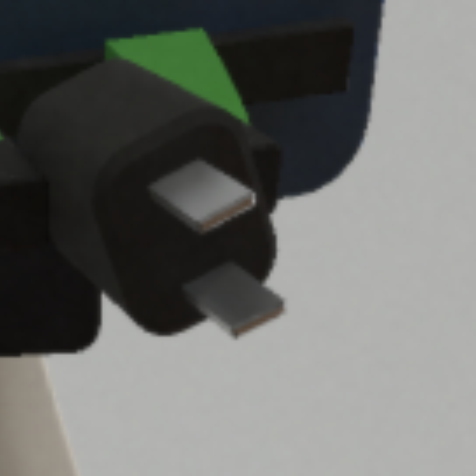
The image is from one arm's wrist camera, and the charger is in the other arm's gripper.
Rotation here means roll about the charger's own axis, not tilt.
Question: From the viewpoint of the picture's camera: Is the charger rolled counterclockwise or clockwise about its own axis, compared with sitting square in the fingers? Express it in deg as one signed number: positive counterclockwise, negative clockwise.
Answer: +21
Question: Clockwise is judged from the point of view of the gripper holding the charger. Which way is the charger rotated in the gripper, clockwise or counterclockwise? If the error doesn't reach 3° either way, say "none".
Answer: Clockwise
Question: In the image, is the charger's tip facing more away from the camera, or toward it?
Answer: Toward
